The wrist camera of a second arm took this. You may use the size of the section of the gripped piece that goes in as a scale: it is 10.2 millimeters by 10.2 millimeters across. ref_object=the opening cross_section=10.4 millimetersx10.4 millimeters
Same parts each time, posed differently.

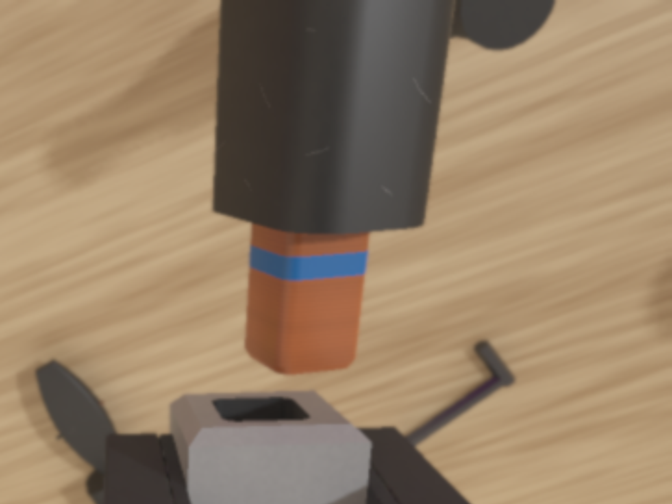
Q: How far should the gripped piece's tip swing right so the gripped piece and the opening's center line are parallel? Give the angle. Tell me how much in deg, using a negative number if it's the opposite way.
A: 1

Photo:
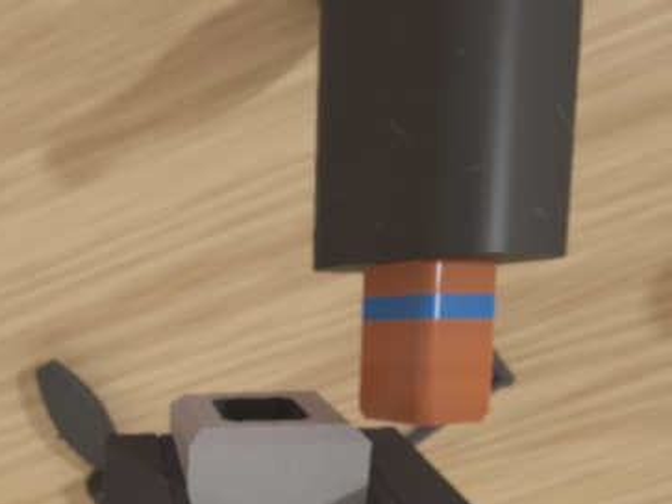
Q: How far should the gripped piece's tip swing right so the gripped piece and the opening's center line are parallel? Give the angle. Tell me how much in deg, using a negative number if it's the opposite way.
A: -3

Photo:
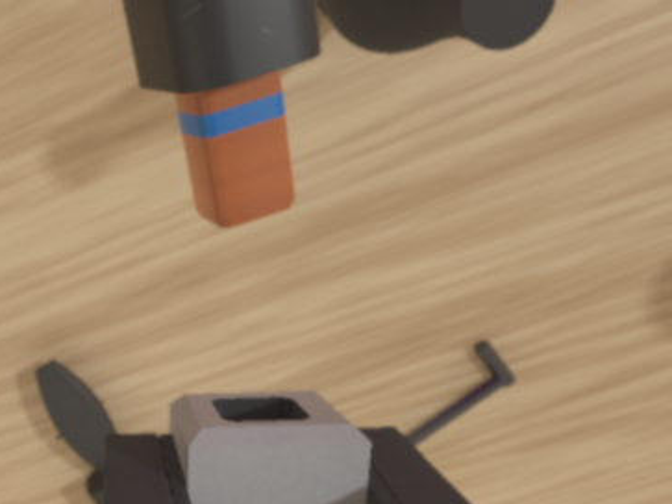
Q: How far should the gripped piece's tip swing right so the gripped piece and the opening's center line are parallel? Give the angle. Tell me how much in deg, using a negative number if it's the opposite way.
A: -11

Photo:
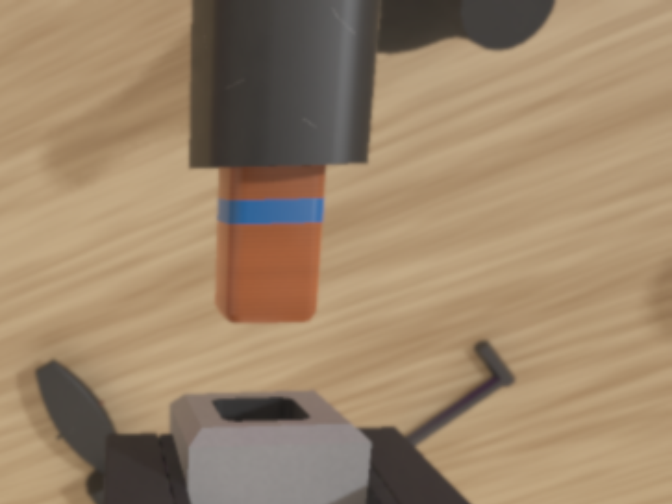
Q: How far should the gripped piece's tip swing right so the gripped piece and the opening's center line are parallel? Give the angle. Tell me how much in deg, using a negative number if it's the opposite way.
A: 0

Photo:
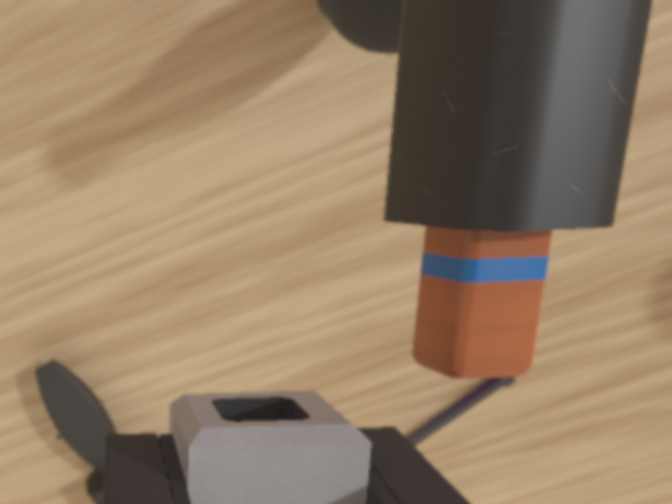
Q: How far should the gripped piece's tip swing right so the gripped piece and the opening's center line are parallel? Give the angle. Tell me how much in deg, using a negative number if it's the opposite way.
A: 0

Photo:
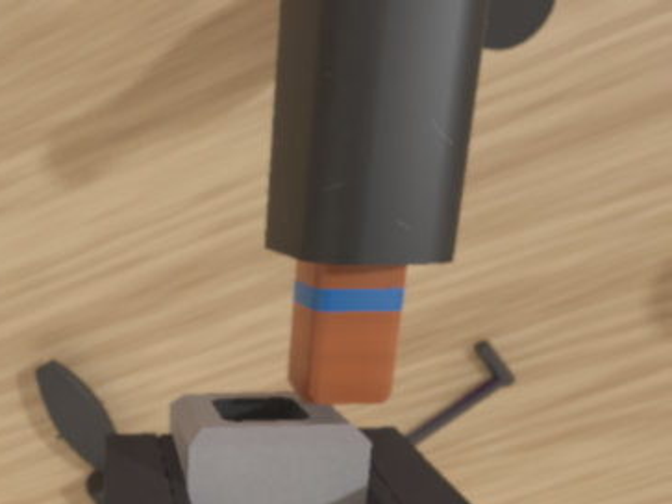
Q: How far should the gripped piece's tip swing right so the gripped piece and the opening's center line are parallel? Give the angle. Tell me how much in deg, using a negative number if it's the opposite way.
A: 1

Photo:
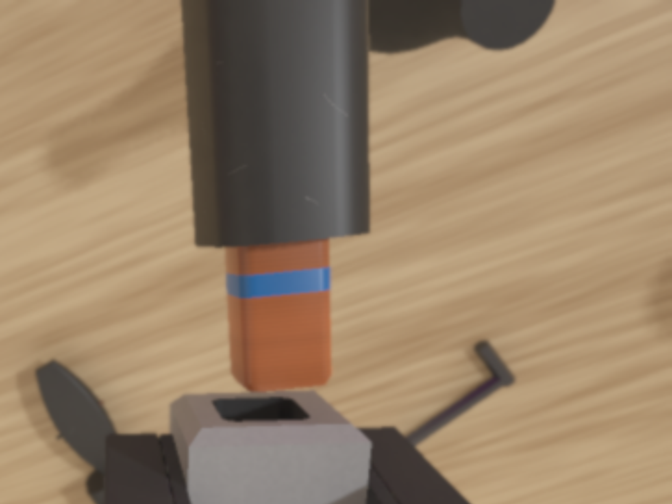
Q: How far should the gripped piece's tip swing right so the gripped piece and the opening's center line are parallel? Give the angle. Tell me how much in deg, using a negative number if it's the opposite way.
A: -5

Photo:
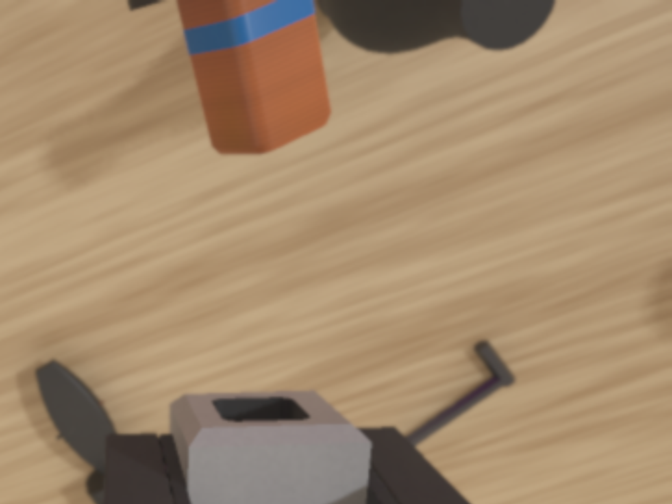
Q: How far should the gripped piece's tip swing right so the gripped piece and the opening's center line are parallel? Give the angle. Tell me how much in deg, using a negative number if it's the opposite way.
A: -14
